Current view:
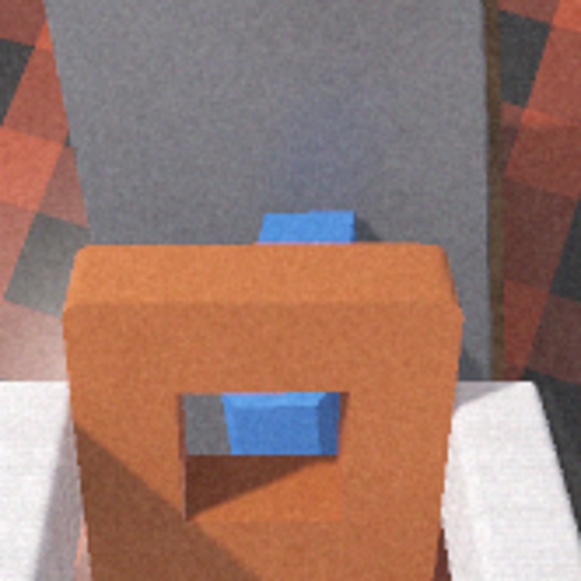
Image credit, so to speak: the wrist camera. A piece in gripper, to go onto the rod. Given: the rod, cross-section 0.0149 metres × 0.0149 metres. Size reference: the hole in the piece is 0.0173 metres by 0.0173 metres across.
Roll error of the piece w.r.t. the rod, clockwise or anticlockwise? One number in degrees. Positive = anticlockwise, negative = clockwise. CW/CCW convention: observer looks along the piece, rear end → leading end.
-6.2
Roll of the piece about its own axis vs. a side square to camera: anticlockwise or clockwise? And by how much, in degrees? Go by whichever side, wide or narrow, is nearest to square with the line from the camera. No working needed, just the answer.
clockwise, 0.6°
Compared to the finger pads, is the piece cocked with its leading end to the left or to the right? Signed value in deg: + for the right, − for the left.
-0.4
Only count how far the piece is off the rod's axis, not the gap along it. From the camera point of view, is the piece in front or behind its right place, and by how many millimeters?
In front, 25.0 mm
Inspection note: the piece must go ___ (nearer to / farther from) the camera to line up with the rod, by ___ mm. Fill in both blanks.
Farther from, 25.0 mm
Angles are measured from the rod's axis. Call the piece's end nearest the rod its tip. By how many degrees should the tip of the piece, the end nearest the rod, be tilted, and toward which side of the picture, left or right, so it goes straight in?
7.5° to the right
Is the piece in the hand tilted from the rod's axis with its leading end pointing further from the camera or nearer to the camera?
further
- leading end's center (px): (261, 394)
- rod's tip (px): (278, 438)
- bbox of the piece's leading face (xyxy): [74, 242, 449, 523]
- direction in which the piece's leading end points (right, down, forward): [-0.01, -0.58, 0.82]
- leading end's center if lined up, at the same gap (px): (257, 553)
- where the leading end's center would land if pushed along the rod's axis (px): (285, 285)
